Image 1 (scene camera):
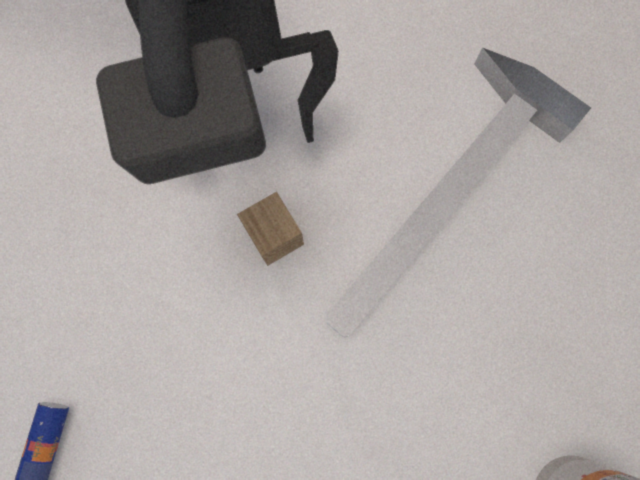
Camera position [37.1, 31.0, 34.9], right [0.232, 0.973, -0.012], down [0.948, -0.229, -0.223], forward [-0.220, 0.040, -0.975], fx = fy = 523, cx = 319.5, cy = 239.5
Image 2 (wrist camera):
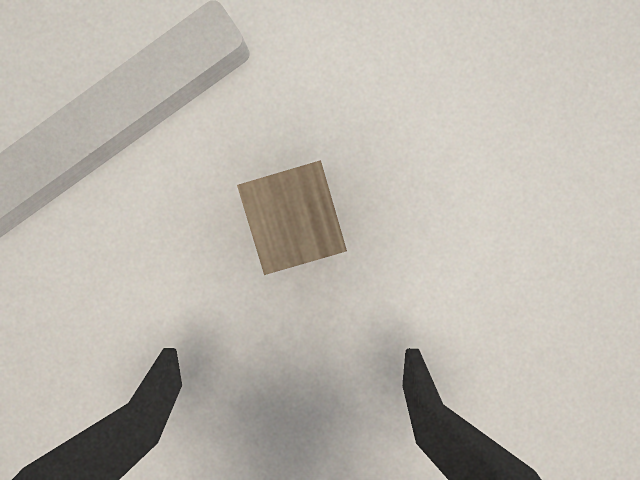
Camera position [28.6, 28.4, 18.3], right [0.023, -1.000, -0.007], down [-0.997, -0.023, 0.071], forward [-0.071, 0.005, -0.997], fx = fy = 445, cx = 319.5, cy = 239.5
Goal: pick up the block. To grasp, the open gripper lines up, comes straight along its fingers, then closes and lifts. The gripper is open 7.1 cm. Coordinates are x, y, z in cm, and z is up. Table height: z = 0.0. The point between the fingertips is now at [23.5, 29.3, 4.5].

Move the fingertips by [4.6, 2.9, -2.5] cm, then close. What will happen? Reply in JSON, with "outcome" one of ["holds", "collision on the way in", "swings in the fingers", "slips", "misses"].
{"outcome": "collision on the way in"}

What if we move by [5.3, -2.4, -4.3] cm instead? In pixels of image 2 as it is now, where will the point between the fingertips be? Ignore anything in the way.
[360, 202]

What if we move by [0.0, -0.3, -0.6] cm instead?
[301, 362]

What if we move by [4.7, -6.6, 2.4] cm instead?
[548, 227]
